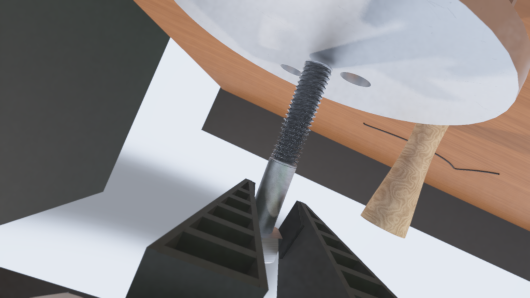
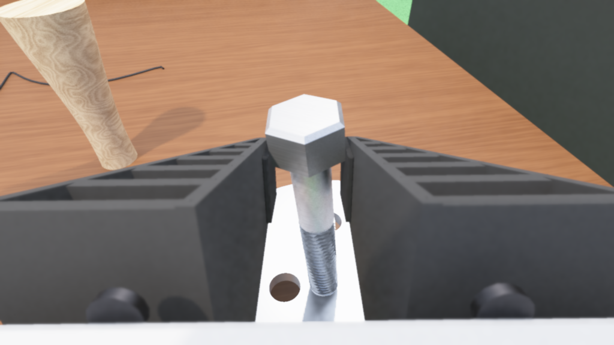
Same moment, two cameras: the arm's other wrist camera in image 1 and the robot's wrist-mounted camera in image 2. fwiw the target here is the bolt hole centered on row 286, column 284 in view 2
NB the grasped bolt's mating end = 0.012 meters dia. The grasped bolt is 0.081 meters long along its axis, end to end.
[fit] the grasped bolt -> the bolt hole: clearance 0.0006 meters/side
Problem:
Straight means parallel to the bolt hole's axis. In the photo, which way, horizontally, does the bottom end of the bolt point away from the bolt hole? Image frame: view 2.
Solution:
Right
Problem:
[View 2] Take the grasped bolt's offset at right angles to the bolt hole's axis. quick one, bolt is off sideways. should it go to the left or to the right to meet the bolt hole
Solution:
to the left
